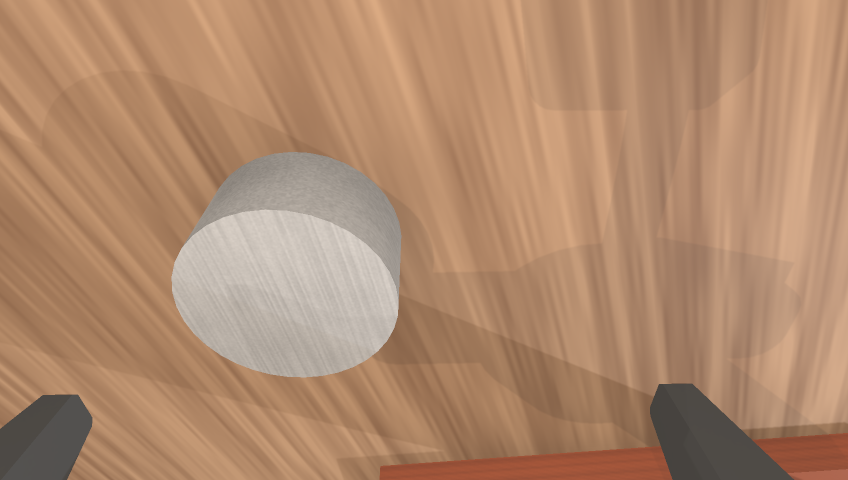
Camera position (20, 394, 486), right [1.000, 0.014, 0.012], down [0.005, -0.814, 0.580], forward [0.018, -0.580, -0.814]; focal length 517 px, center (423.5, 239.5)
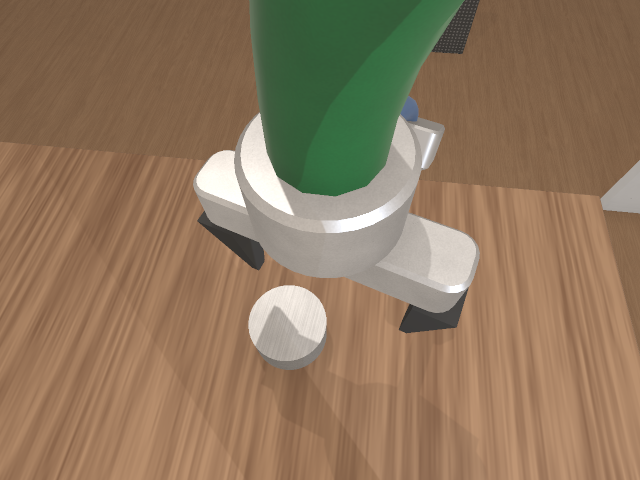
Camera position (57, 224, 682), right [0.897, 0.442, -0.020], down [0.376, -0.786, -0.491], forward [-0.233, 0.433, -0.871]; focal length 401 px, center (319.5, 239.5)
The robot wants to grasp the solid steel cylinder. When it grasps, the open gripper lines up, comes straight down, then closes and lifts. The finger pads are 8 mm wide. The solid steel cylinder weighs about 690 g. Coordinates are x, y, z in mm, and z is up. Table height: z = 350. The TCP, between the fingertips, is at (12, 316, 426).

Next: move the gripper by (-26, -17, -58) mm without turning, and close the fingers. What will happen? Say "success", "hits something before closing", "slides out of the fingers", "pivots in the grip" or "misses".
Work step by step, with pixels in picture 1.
Open fingertips: (119, 276) and (473, 270)
Their height above the table: 19 mm
Way in: clear.
The fingers overlap it by 13 mm from their tips.
Width at the pads: 60 mm
Once gripped, the pads press on it head-on.
Weight: about 690 g
Center of mass: (298, 268), 1 mm horizontally from the middle of where it's gripped
The pads can hold that.
Answer: success

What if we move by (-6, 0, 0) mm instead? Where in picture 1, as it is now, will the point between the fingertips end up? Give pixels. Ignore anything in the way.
(335, 401)

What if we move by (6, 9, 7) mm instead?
(403, 402)

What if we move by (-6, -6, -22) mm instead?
(349, 335)
